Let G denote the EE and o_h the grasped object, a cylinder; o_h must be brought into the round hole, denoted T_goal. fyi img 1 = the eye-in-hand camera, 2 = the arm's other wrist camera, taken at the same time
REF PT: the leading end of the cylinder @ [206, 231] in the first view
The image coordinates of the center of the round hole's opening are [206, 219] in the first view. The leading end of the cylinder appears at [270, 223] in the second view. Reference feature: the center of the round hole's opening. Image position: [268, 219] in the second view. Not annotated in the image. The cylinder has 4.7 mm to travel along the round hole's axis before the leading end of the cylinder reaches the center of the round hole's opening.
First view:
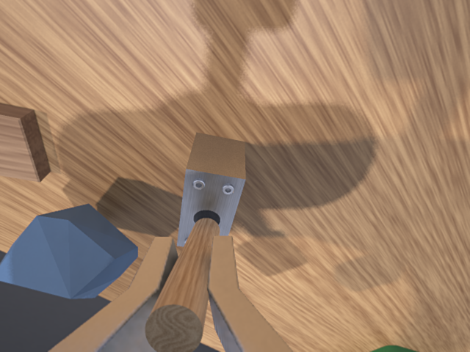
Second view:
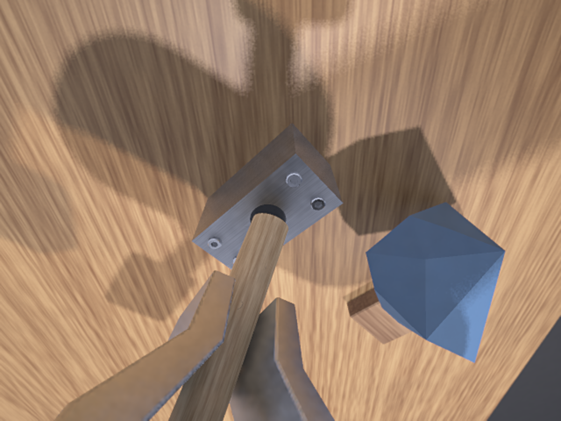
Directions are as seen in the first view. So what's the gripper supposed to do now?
Tilt the cylinder's back end 3.8° to the right and 30.4° further from the camera, pivoting on its tip. Shift the cylinder 2 mm nearer to the camera. Then push it straight in.
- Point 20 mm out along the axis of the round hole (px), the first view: [201, 261]
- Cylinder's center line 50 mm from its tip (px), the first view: [181, 309]
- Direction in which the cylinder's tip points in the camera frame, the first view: [0.00, -0.13, 0.99]
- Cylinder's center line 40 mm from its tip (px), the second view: [216, 365]
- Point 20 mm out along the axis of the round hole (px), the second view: [265, 263]
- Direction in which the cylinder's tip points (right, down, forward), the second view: [0.30, -0.81, 0.50]
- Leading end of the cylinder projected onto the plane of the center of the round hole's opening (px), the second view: [271, 215]
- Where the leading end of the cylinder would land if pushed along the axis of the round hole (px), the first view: [207, 222]
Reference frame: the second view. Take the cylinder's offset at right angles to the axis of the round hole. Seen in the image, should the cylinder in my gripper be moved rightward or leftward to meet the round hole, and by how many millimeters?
Leftward, 1 mm
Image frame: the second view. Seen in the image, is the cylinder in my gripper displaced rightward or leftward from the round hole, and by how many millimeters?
Rightward, 1 mm
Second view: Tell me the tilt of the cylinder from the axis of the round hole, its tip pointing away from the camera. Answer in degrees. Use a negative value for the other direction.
-26.1
